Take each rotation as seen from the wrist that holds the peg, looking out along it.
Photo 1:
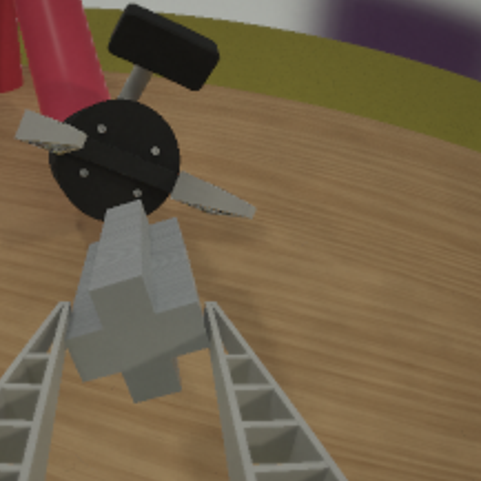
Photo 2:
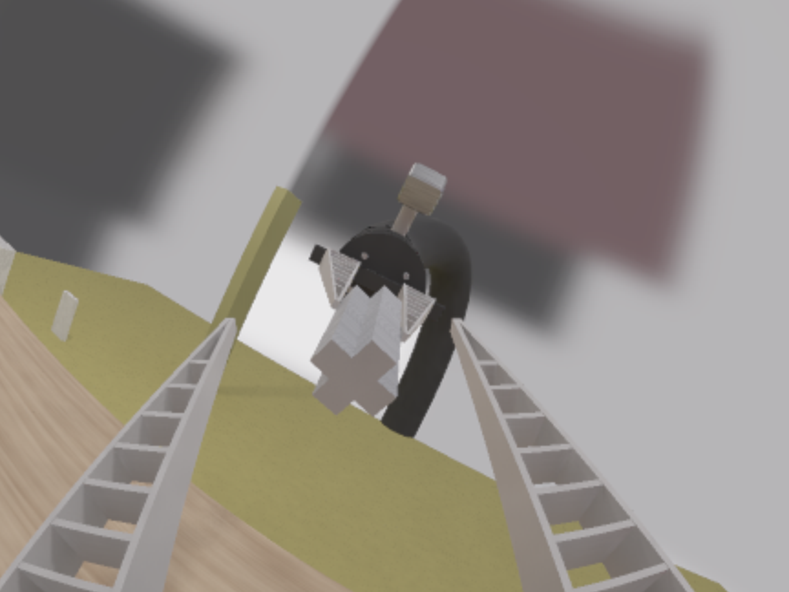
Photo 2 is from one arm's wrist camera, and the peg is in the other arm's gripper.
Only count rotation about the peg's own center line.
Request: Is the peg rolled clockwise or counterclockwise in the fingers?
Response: counterclockwise
